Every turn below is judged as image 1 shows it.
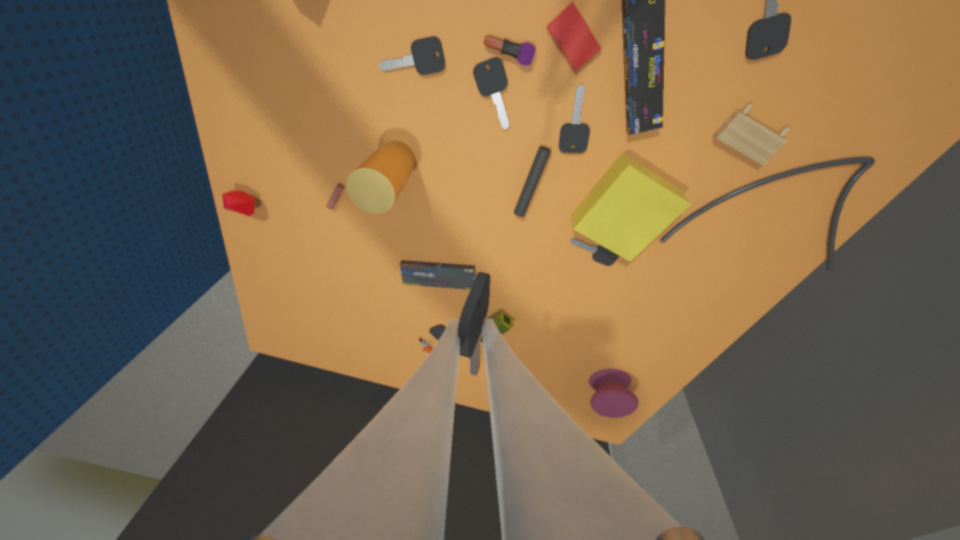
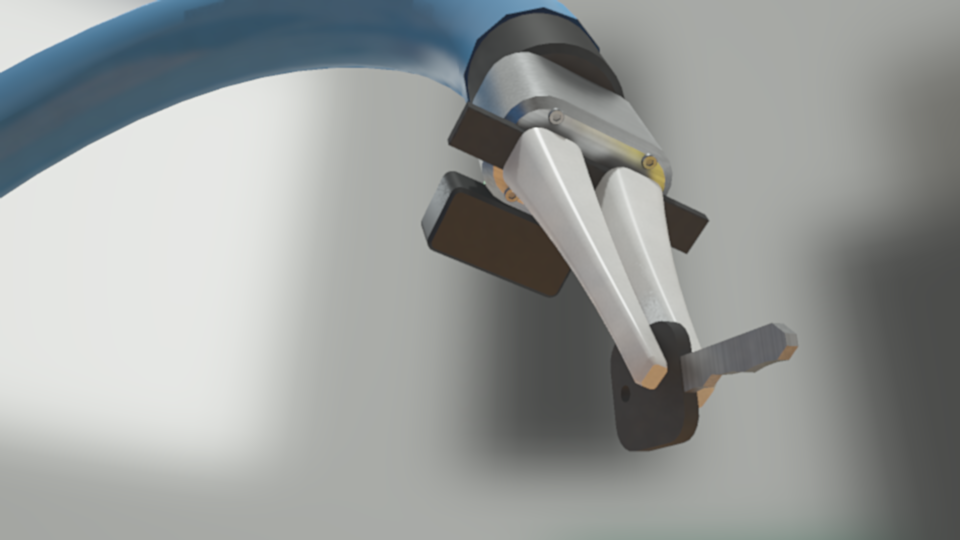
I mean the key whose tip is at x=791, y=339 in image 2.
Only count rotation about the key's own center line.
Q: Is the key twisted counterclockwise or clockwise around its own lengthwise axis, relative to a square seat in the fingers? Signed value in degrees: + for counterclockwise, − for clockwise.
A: -18
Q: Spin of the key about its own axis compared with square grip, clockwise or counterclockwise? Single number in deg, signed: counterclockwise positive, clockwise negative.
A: -18
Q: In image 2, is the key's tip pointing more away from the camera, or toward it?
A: toward
